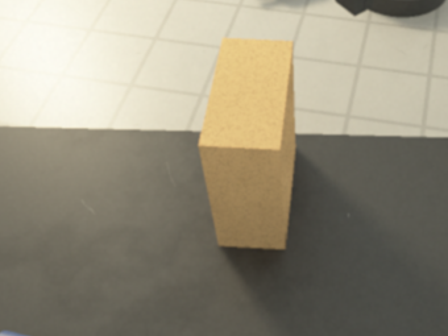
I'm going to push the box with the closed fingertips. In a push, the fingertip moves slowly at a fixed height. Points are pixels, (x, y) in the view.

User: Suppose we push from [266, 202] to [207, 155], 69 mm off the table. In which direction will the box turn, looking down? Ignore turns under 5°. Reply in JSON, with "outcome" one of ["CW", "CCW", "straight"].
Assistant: {"outcome": "CW"}
